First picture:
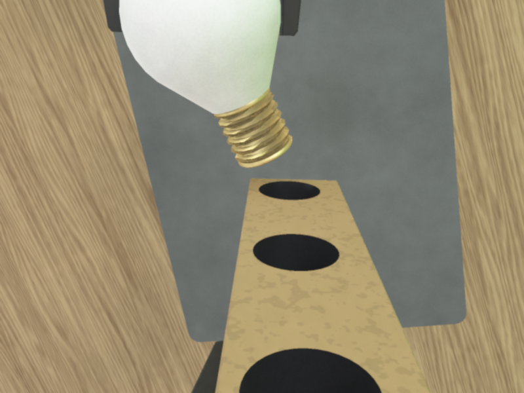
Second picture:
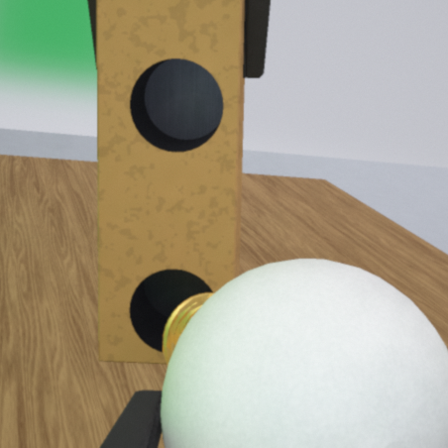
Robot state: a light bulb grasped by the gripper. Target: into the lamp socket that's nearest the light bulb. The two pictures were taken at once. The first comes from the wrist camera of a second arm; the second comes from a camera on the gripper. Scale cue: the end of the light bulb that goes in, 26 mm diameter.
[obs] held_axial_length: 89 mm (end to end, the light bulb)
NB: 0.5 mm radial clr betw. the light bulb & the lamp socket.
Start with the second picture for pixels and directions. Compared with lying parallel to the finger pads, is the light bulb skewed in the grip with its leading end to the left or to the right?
Left
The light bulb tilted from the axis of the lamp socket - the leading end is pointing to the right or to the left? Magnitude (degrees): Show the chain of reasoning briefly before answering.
Leading end at (205, 337)
50 mm back along its center line: (286, 392)
If it were straight, that would be at (185, 437)
The difference has a component of 87.8 px to the right
At about 4.77 px/mm, that's 87.8 / 4.77 = 18.4 mm
Its back end leans asin(18.4 / 50) = 22° that way, so its leading end points to the left
So: Left, 22°
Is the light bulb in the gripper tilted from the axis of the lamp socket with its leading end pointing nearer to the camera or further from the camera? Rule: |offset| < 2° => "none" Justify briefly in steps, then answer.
Leading end at (205, 337)
50 mm back along its center line: (286, 392)
If it were straight, that would be at (185, 437)
The difference has a component of 56.1 px nearer to the camera
At about 4.42 px/mm, that's 56.1 / 4.42 = 12.7 mm
Its back end leans asin(12.7 / 50) = 15° that way, so its leading end points further from the camera
So: Further
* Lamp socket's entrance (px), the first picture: (289, 189)
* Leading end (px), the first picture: (265, 152)
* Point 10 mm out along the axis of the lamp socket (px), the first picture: (290, 167)
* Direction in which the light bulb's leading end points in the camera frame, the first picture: [0.40, 0.81, 0.44]
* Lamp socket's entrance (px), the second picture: (173, 312)
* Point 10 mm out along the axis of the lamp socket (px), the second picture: (169, 325)
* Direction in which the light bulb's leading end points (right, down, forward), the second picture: [-0.37, 0.01, 0.93]
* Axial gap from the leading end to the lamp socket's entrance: 16.5 mm
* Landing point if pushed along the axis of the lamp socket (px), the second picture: (209, 314)
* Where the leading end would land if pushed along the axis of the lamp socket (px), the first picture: (264, 189)
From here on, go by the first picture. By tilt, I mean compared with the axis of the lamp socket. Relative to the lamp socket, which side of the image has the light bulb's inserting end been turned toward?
Right
